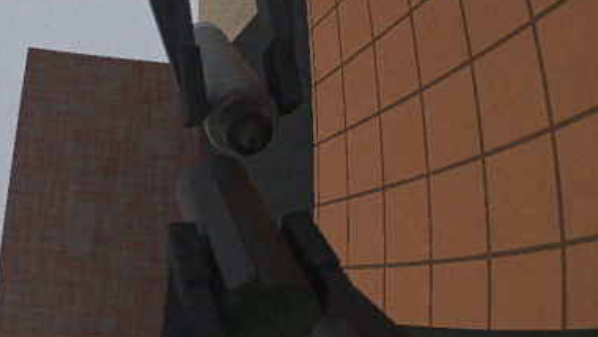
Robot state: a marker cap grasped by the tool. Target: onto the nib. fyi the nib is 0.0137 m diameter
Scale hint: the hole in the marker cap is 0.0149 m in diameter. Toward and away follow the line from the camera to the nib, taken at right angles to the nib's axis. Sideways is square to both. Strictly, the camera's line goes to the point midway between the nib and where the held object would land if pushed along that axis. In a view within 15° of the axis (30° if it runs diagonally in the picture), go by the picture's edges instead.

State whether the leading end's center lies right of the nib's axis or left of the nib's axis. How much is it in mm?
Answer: 13.8 mm left

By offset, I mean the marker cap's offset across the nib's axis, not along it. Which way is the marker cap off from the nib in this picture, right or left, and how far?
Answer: Left, 13.8 mm
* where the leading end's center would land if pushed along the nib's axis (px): x=212, y=183

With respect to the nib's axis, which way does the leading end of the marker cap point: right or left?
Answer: left

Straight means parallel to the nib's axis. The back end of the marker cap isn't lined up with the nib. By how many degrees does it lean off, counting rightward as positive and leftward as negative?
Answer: +2°

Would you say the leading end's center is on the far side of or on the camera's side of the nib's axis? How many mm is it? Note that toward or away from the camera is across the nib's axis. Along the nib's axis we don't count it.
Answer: 6.1 mm to the far side
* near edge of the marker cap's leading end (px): x=200, y=157
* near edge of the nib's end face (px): x=252, y=136

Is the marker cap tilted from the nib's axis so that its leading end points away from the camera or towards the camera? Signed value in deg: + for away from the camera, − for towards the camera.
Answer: -2
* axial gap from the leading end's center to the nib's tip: 1.3 mm
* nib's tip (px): x=254, y=142
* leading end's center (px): x=212, y=186
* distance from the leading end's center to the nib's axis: 15.1 mm
